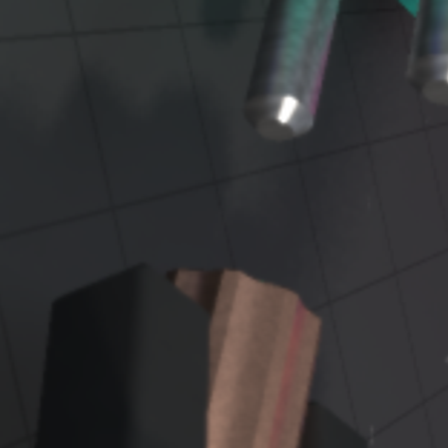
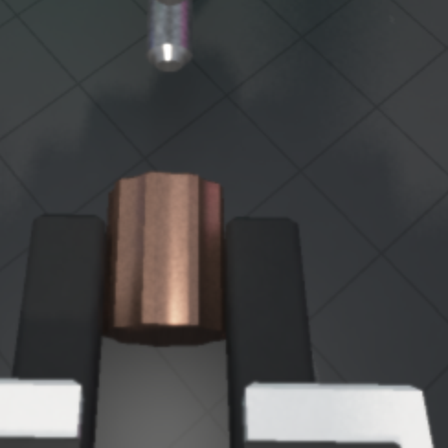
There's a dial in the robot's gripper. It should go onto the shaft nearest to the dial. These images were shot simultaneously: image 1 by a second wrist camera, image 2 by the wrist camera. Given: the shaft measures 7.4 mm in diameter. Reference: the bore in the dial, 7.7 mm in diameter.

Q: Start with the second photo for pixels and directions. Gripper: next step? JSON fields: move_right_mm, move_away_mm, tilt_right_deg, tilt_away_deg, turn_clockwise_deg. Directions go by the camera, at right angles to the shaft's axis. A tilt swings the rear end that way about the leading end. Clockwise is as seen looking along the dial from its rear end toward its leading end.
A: {"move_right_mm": 0.0, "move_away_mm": 0.0, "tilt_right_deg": 0, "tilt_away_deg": 0, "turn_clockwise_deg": 0}
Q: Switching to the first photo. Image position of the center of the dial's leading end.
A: [233, 310]
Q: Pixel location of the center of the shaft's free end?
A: [274, 129]
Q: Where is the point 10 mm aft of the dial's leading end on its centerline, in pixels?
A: [210, 408]
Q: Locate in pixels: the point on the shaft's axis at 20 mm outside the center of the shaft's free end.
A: [235, 300]
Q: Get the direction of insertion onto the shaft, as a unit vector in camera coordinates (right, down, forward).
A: [0.21, -0.83, 0.52]
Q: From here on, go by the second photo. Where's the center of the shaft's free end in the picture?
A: [169, 66]
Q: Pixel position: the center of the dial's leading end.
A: [166, 191]
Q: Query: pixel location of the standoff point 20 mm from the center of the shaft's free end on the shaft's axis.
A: [167, 185]
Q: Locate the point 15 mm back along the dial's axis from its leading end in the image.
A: [165, 294]
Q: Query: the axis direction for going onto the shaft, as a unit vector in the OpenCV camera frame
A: [0.01, -0.90, 0.44]
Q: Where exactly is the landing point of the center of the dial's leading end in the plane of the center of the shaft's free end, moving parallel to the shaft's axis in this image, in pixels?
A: [168, 66]
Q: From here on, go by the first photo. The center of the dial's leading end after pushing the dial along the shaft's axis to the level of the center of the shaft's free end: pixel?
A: [274, 129]
